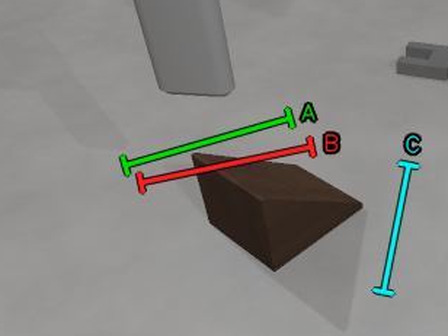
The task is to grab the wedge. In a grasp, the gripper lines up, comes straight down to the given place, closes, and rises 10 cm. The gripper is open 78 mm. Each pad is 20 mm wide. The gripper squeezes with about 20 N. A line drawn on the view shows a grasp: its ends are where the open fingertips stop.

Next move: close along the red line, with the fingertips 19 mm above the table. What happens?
It slips out of the fingers as they lift.
